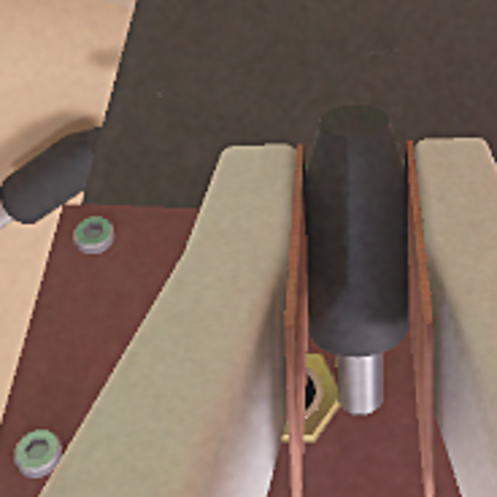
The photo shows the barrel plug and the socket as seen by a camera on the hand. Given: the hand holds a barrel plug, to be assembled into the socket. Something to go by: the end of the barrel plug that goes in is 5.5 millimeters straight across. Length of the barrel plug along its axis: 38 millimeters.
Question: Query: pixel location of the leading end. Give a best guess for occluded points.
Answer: (360, 404)
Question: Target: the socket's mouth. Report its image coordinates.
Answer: (290, 392)
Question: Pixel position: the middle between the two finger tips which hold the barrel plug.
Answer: (356, 216)
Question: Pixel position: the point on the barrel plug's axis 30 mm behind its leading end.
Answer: (356, 181)
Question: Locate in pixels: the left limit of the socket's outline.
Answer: (264, 393)
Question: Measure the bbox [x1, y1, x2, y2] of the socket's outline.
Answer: [264, 369, 315, 416]
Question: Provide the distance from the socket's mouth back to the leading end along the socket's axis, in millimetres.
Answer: 2 mm
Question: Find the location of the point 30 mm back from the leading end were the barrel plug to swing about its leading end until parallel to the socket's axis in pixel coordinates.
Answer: (366, 253)
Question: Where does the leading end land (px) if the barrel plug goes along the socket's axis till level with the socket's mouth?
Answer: (360, 412)
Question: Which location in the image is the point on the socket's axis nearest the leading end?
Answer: (290, 384)
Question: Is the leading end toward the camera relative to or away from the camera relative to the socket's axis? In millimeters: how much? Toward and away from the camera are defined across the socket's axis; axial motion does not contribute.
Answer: toward, 3 mm
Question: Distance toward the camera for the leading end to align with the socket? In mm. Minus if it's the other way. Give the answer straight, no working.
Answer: -3
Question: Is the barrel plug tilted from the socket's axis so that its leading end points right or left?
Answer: right
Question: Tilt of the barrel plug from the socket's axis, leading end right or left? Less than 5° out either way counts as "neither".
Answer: neither
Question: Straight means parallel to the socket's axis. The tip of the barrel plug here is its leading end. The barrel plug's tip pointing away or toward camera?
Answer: toward
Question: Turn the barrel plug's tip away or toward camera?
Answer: away
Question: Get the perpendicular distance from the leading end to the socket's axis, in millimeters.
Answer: 9 mm
